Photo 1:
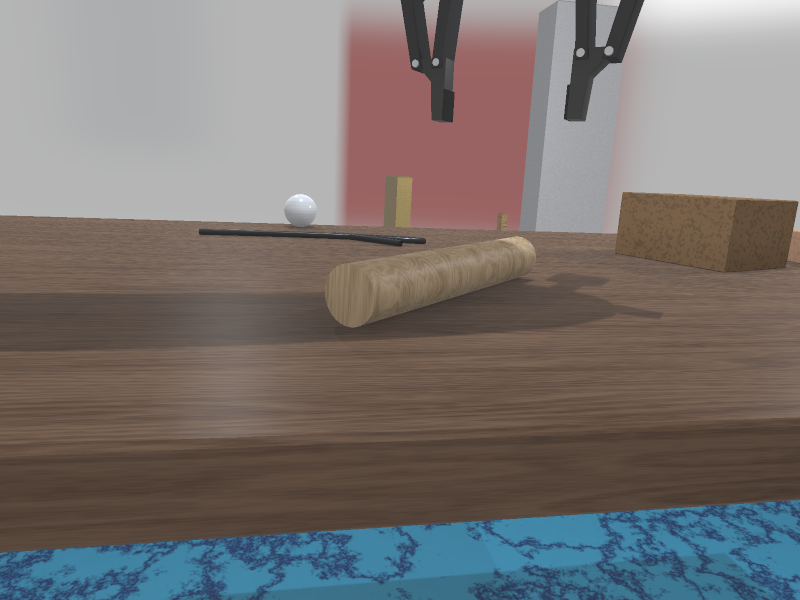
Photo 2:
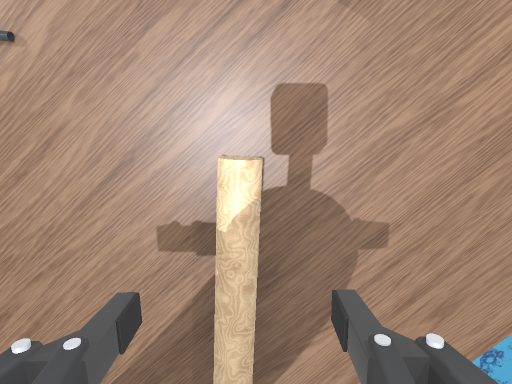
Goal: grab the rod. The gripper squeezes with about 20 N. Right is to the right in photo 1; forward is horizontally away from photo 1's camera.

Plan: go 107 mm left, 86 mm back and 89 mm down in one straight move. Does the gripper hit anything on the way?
Yes.
